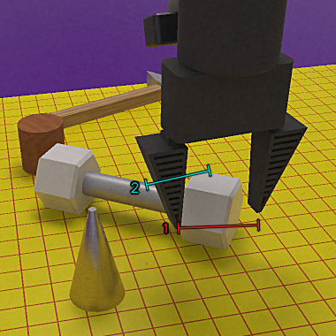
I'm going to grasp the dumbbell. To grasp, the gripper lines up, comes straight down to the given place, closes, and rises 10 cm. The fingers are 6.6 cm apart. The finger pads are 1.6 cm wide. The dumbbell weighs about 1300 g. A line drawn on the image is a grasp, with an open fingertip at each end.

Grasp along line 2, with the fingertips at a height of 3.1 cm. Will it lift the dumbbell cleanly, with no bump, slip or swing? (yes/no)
no
